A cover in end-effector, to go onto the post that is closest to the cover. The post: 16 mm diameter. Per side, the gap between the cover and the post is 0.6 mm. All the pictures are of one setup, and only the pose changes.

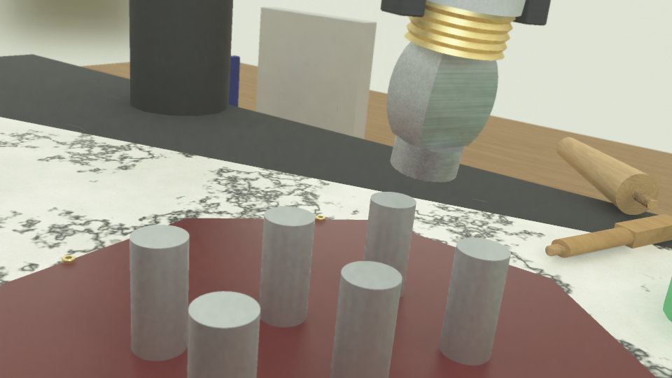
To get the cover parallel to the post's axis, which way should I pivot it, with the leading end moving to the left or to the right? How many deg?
6 deg right
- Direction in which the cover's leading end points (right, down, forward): [-0.17, 0.89, 0.42]

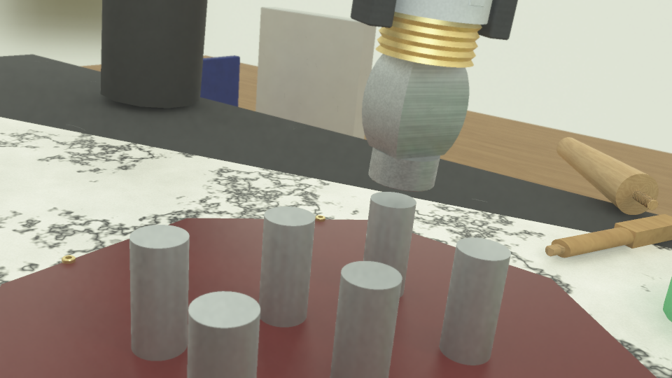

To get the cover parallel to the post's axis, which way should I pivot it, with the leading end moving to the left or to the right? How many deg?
3 deg right
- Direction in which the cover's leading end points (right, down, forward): [-0.14, 0.93, 0.35]

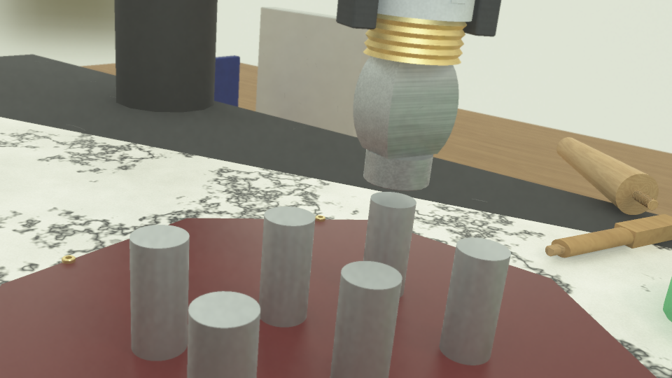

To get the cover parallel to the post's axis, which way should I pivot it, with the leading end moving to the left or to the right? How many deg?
0 deg
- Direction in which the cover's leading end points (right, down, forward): [-0.09, 0.94, 0.33]

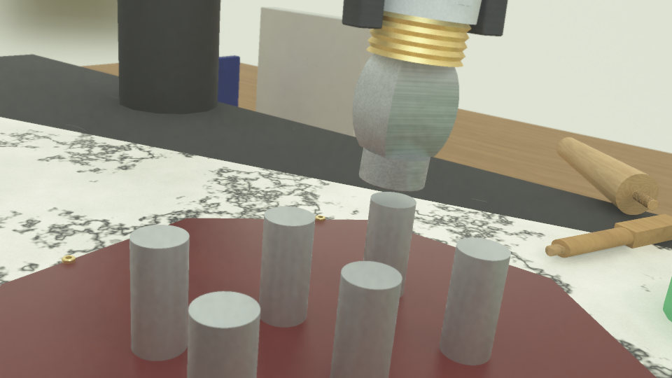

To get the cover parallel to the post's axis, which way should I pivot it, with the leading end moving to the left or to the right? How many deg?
3 deg right
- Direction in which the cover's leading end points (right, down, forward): [-0.15, 0.94, 0.31]

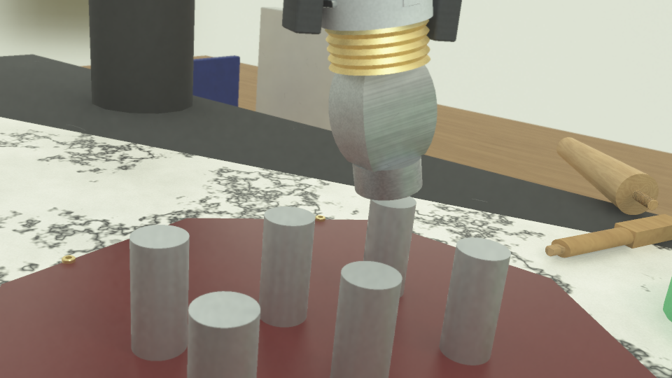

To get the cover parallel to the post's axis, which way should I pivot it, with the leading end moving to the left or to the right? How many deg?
10 deg left
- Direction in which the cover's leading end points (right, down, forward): [0.10, 0.91, 0.40]
